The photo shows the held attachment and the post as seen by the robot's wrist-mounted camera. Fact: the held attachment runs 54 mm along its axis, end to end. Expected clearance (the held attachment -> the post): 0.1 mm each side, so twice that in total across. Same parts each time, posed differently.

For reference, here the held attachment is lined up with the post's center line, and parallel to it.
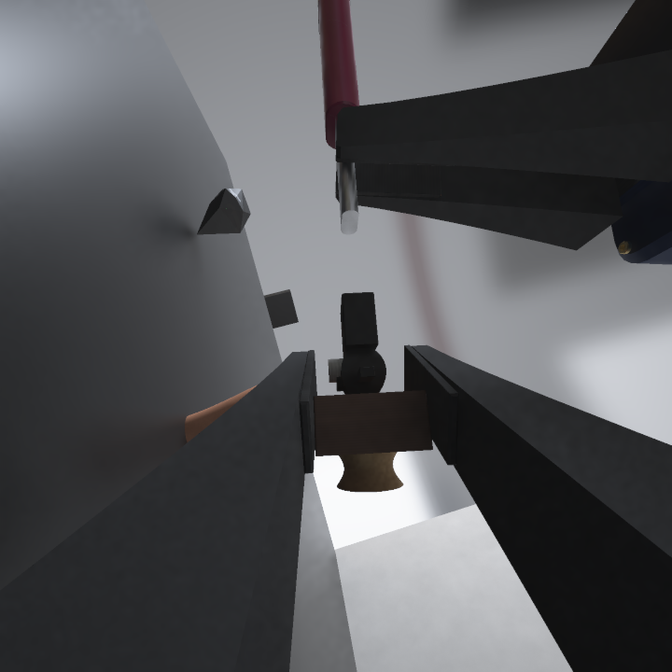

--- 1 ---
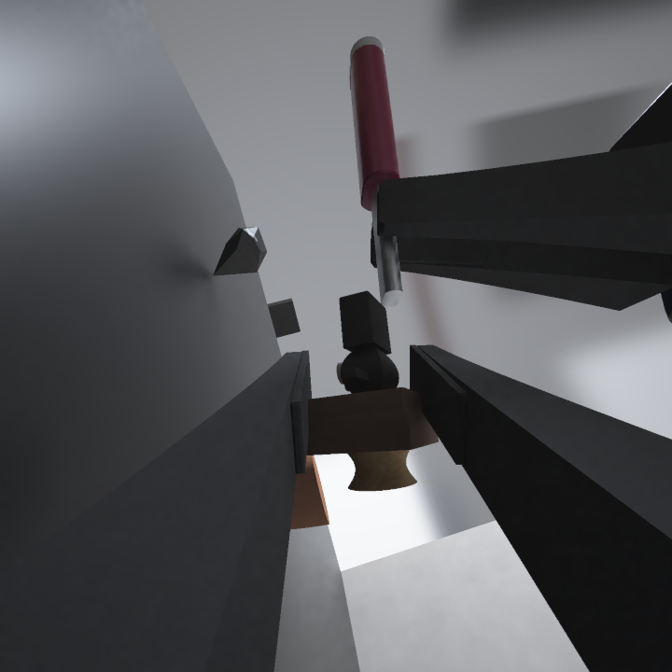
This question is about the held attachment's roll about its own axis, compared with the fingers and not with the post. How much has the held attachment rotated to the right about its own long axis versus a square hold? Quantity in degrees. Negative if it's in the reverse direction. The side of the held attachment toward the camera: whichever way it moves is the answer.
-25
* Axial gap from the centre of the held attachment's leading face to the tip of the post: 1 mm

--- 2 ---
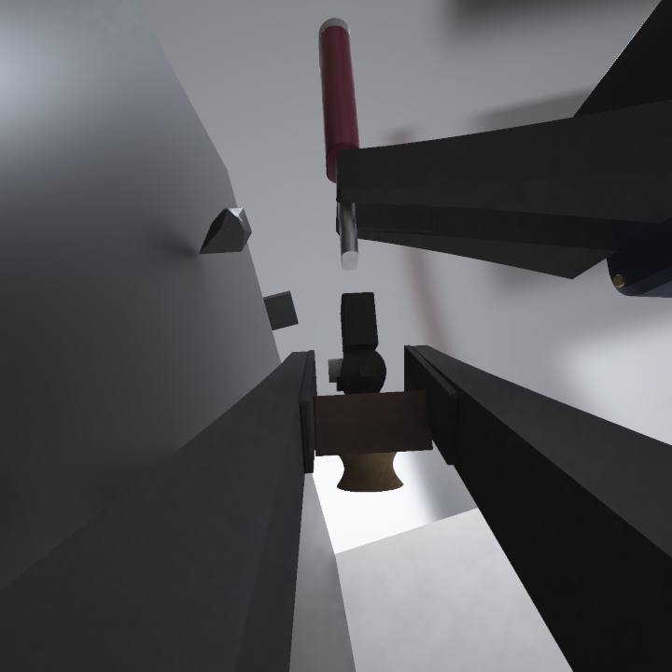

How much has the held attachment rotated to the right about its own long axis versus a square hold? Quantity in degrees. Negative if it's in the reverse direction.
0
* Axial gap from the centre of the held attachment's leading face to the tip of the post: 18 mm

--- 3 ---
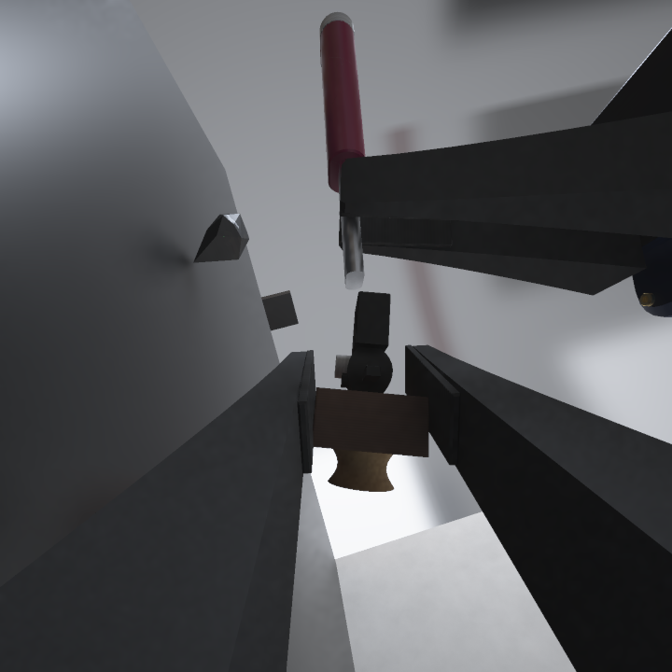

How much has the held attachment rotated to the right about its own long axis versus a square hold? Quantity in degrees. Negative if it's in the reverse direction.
0
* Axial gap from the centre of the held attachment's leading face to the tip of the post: 7 mm

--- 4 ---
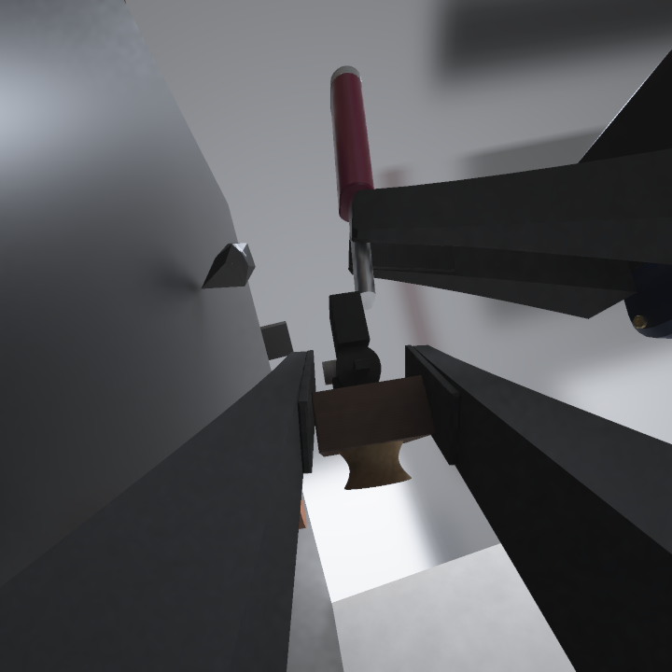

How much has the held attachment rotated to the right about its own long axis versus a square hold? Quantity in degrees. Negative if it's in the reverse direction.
0
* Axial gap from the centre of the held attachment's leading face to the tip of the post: 2 mm
